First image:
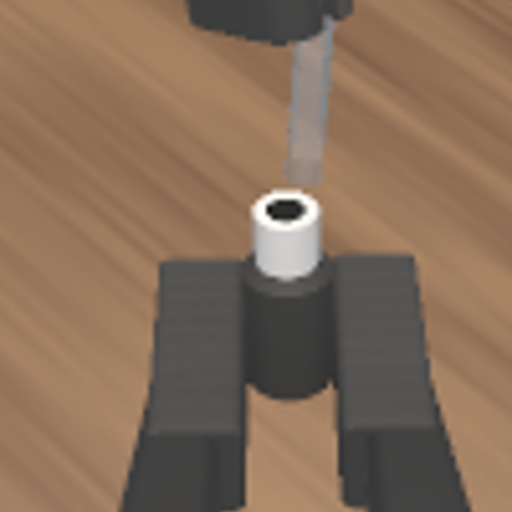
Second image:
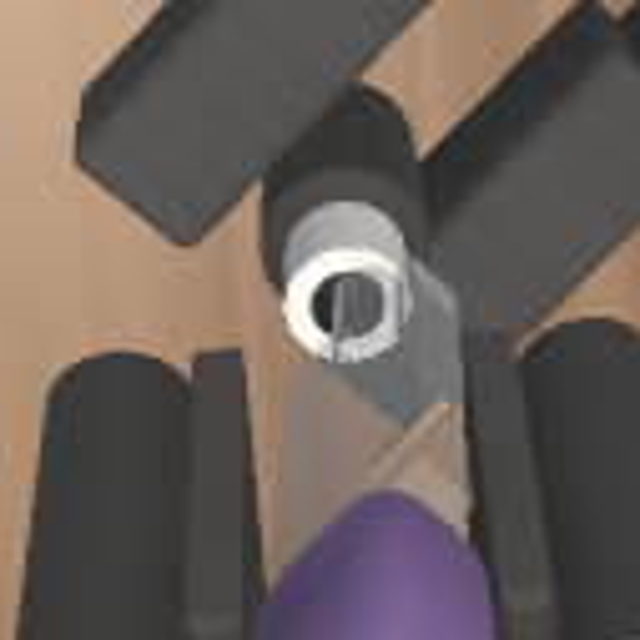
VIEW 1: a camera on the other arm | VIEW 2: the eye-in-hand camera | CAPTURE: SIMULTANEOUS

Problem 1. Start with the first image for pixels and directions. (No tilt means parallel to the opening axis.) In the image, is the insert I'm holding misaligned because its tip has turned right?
No

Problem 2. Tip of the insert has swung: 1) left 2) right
1

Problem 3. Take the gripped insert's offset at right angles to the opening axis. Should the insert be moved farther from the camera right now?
Yes

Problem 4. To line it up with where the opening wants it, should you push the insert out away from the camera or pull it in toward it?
Push out
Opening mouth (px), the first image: [286, 210]
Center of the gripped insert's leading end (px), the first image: [302, 177]
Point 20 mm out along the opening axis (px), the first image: [281, 43]
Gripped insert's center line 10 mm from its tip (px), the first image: [309, 93]
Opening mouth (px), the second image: [348, 305]
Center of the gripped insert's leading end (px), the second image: [370, 296]
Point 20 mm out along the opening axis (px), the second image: [359, 494]
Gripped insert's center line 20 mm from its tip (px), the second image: [370, 469]
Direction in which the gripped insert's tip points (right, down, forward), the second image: [-0.06, -0.28, 0.96]
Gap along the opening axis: 6.5 mm
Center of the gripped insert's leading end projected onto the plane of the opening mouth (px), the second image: [365, 244]
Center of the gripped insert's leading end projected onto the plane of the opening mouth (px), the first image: [303, 228]

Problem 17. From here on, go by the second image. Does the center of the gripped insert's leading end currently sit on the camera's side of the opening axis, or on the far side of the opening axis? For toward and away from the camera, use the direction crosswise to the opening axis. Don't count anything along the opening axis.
Camera's side

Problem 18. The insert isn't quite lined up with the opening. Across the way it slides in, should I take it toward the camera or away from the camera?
away
